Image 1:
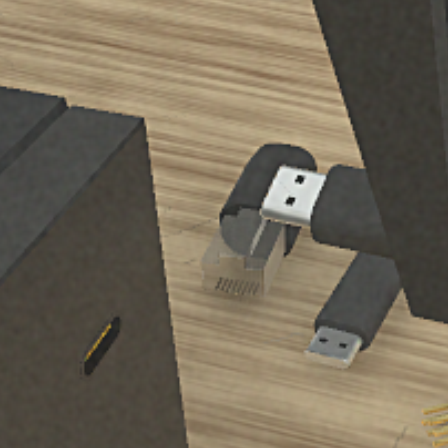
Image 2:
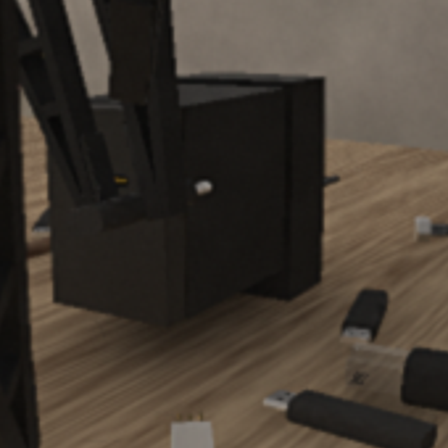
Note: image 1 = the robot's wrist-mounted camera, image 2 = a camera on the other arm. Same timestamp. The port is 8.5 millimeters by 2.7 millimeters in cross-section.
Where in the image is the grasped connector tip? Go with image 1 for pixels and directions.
[271, 191]

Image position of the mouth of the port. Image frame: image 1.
[102, 345]

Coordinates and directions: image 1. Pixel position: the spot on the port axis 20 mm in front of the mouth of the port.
[280, 381]

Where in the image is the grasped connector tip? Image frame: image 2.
[197, 188]

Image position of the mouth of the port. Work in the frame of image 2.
[114, 180]

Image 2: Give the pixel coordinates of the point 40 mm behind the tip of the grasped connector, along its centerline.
[88, 221]

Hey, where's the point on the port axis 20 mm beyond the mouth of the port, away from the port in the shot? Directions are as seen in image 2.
[66, 193]

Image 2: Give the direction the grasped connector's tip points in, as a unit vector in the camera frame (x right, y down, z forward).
[0.65, -0.25, 0.72]

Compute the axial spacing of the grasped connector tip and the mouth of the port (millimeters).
8 mm

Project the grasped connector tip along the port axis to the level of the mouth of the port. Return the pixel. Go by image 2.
[214, 183]

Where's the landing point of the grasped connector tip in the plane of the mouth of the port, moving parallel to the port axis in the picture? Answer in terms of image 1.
[209, 180]

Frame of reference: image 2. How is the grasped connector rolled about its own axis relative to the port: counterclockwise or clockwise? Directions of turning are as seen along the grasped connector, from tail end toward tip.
Counterclockwise

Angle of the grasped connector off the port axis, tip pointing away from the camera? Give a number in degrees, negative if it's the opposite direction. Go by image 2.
-2

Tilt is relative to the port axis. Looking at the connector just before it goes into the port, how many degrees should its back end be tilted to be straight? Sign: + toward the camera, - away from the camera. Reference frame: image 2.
+2°

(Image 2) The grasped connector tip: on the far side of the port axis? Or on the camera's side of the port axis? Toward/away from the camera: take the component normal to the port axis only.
Camera's side
